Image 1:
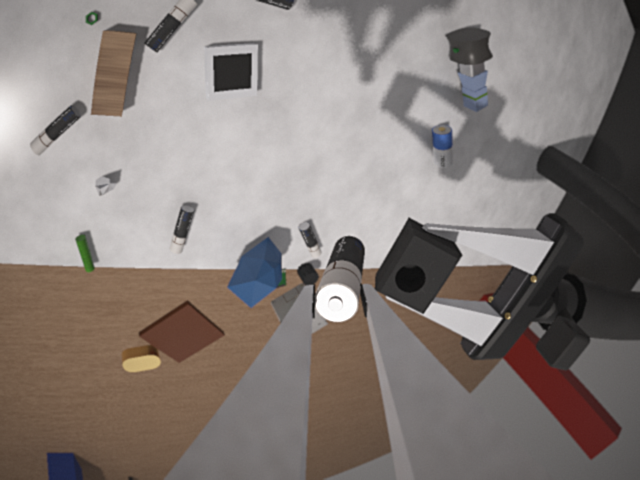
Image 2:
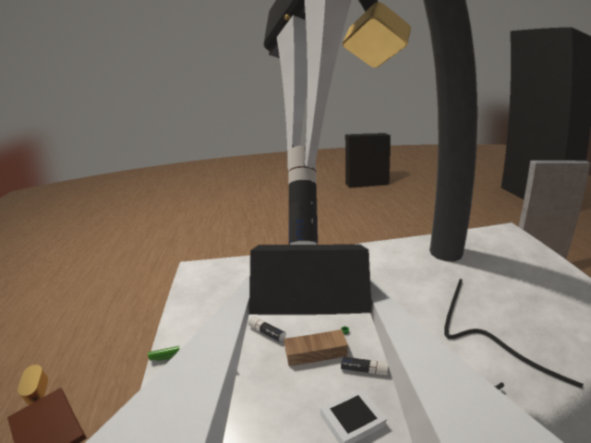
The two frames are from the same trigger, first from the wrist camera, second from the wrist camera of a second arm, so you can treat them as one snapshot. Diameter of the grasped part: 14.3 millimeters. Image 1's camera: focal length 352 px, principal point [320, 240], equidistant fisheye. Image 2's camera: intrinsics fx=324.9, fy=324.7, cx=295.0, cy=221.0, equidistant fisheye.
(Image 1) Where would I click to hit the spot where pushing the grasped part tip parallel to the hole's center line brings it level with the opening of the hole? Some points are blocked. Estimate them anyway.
[351, 242]
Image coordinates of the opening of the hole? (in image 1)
[410, 278]
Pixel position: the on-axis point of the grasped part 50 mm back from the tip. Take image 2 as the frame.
[302, 151]
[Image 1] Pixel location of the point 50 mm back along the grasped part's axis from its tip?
[335, 303]
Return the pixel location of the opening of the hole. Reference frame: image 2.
[297, 253]
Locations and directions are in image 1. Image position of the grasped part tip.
[349, 250]
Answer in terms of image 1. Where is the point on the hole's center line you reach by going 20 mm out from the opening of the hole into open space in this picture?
[413, 297]
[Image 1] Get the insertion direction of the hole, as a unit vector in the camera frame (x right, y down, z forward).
[0.16, -0.31, 0.94]
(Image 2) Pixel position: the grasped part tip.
[303, 244]
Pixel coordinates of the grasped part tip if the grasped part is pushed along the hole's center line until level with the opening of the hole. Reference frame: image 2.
[303, 267]
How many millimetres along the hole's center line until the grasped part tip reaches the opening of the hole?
11 mm
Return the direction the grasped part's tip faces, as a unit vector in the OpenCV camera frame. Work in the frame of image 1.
[0.16, -0.31, 0.94]
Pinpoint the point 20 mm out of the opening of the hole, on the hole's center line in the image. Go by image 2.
[297, 202]
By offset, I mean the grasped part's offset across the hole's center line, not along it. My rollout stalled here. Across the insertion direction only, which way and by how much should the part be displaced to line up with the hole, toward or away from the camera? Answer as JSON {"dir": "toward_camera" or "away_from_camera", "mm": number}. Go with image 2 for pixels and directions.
{"dir": "toward_camera", "mm": 35}
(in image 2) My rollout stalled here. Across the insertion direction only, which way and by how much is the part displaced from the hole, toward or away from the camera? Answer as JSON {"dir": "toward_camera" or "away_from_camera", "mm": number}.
{"dir": "away_from_camera", "mm": 35}
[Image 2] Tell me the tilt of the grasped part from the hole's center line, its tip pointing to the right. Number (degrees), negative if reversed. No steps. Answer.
0
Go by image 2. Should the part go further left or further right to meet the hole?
left
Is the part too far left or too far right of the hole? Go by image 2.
right
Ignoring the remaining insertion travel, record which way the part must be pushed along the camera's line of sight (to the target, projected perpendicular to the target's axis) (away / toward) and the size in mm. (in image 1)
Away, 19 mm
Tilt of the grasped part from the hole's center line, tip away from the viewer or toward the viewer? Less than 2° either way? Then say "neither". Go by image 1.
neither
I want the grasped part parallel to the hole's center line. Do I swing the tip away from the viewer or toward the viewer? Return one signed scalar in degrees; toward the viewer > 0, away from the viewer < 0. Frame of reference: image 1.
0
